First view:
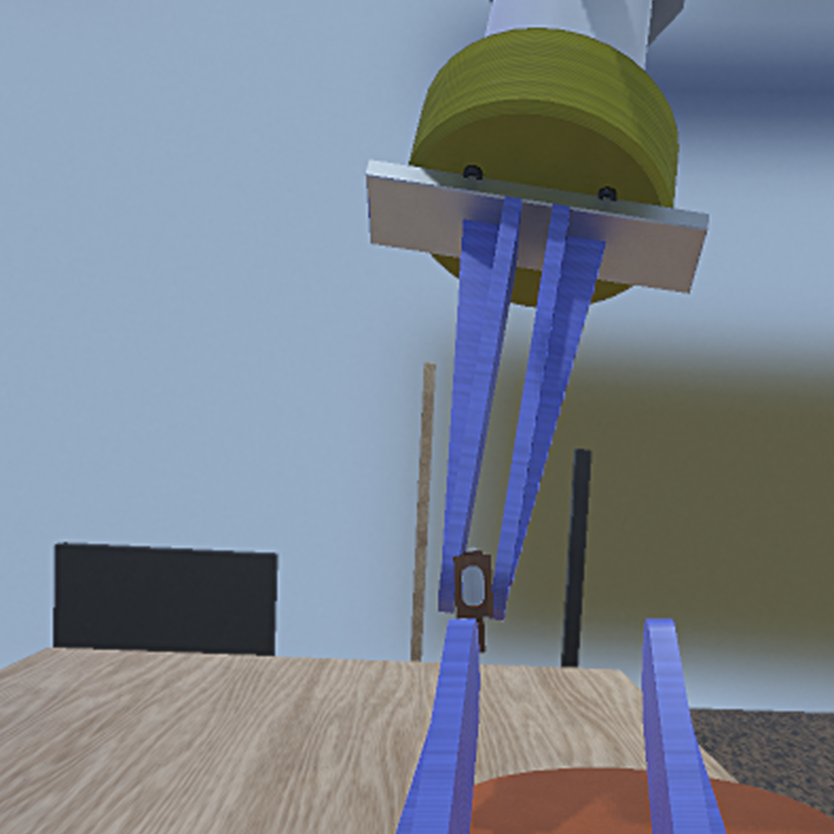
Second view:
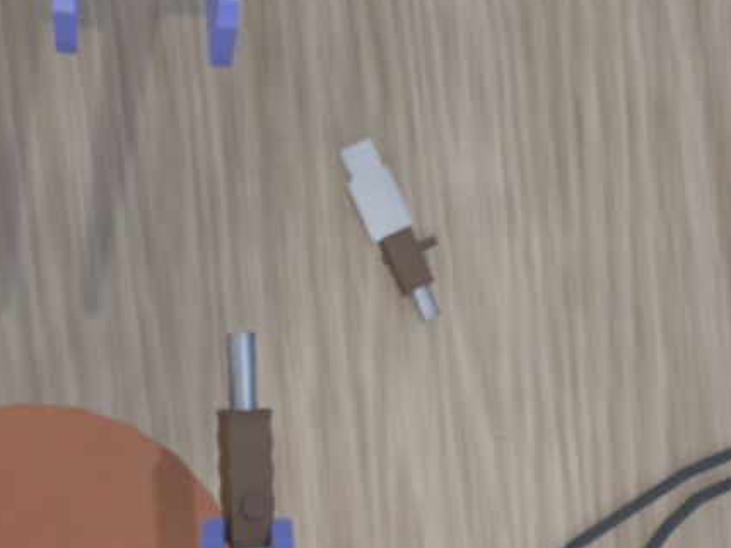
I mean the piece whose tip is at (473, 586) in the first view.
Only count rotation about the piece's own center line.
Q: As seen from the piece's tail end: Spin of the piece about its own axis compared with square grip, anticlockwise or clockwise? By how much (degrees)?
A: 11.0° clockwise
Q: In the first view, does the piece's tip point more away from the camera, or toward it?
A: Toward
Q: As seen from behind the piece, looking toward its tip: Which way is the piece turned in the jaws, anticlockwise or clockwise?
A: Clockwise
